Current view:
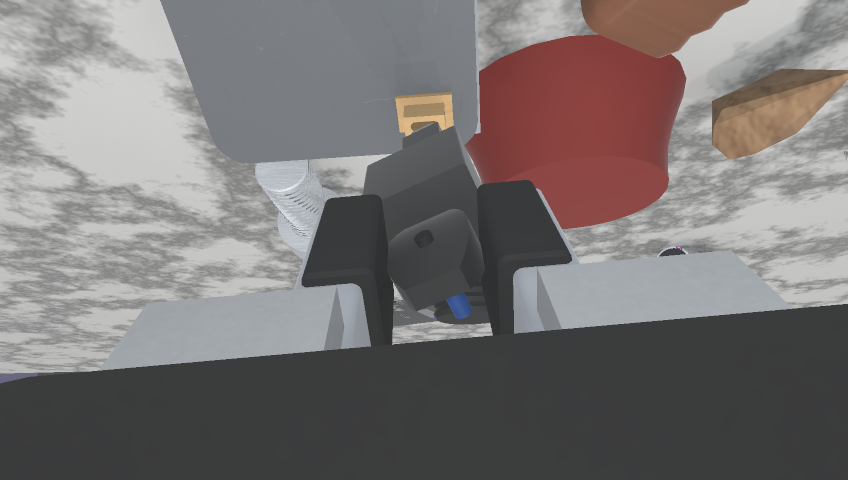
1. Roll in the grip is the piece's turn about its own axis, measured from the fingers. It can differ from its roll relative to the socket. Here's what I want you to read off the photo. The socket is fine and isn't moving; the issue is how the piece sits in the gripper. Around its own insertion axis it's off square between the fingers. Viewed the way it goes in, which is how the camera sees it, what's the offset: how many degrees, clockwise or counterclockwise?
20 degrees counterclockwise
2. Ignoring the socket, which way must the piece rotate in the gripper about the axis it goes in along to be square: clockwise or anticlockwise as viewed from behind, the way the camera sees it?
clockwise
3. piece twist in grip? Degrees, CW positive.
-20°
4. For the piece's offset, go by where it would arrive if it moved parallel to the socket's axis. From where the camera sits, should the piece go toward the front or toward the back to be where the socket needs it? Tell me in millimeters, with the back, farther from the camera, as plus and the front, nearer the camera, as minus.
+0.6 mm
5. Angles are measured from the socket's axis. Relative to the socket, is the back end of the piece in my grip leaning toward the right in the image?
Yes
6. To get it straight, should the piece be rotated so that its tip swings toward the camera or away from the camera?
Toward the camera
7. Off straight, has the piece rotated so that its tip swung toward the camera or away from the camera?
Away from the camera
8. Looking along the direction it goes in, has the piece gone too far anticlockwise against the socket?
Yes
